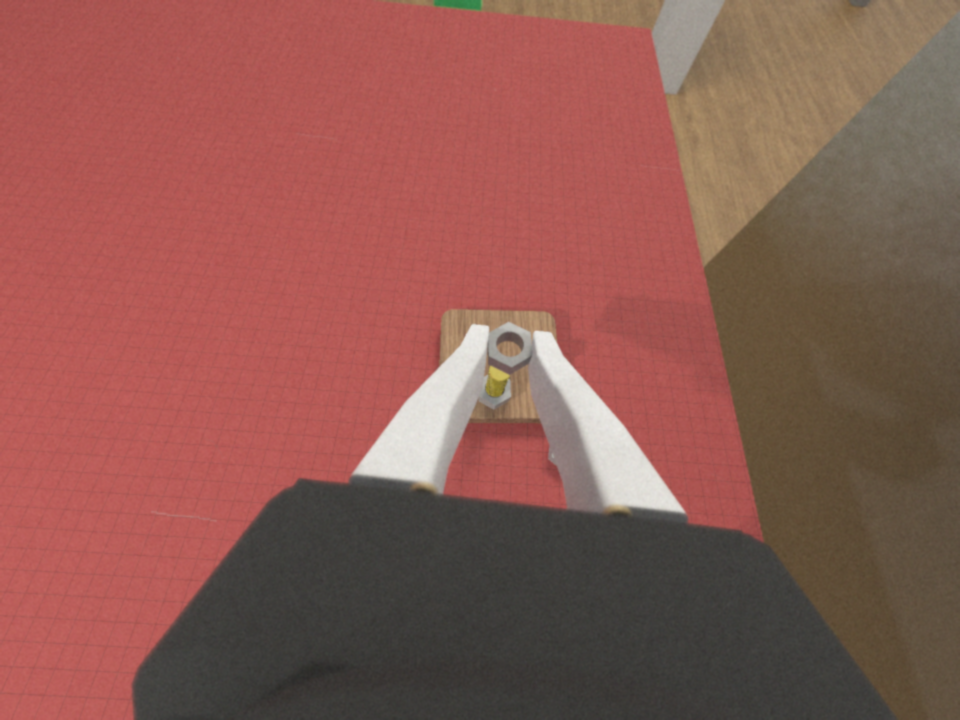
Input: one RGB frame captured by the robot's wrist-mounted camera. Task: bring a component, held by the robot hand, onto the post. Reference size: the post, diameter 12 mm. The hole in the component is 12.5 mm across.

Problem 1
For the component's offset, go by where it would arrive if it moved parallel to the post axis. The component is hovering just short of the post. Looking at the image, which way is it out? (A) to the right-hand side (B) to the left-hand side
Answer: A

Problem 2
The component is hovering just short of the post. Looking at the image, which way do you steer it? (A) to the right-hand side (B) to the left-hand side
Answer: B

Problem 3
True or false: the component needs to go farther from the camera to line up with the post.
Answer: True

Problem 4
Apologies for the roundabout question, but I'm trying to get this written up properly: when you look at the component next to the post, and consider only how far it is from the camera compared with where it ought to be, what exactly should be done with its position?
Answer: Move it farther from the camera

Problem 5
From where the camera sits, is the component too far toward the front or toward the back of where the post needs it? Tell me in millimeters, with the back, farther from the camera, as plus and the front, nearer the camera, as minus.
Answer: -1.7 mm
